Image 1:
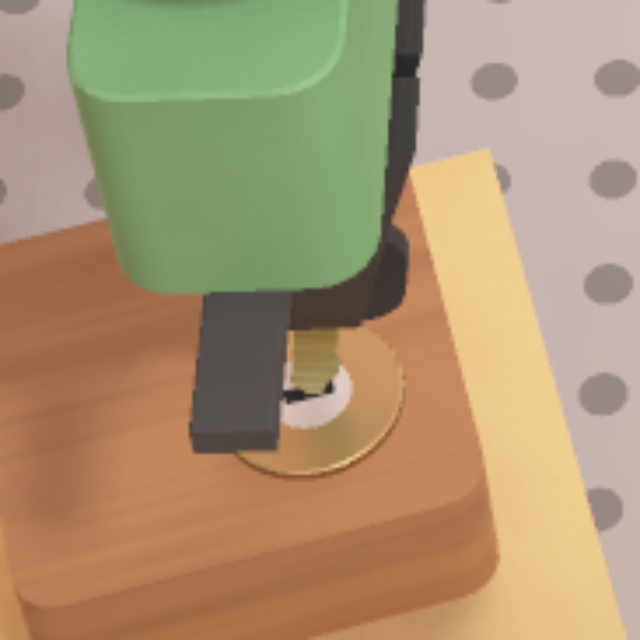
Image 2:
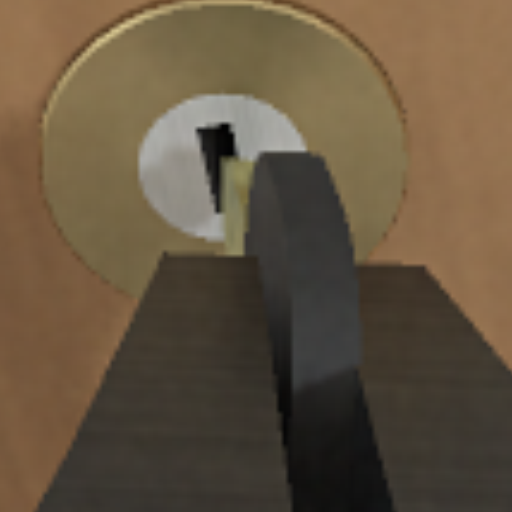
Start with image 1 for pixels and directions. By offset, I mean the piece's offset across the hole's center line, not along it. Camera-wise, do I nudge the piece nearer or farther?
farther
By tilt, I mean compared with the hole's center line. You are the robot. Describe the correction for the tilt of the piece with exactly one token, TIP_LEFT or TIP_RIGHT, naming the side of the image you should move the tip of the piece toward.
TIP_RIGHT
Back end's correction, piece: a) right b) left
b
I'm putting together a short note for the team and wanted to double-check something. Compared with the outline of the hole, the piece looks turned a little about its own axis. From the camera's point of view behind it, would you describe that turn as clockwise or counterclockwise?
Clockwise
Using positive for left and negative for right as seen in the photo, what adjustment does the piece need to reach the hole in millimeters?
+1 mm
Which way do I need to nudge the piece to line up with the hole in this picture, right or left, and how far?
Left, 1 mm
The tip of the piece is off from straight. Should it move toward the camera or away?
toward
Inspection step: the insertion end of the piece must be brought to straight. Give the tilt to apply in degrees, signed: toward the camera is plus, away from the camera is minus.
5.8°
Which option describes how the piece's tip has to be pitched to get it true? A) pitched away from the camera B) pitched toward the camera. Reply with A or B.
B
